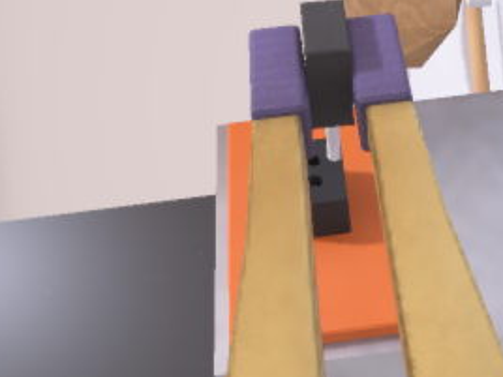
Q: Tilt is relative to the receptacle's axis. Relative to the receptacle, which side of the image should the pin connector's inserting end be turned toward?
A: Right

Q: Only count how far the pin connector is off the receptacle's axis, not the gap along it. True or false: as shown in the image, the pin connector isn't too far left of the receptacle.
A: True

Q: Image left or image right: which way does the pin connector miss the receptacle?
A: Image right

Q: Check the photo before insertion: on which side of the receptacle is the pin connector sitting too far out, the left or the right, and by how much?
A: The right, 3.6 mm

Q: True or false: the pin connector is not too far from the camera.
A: True

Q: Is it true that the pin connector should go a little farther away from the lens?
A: Yes

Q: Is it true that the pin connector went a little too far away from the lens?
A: No
